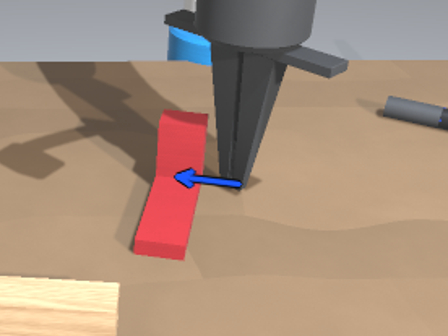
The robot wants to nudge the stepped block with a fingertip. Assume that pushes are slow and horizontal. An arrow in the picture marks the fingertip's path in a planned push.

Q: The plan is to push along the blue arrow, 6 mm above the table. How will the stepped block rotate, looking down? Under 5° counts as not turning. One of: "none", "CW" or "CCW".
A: CCW

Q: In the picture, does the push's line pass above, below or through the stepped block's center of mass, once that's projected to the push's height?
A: Above it

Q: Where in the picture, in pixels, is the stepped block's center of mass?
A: [176, 179]

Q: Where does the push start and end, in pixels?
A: From [238, 184] to [178, 176]
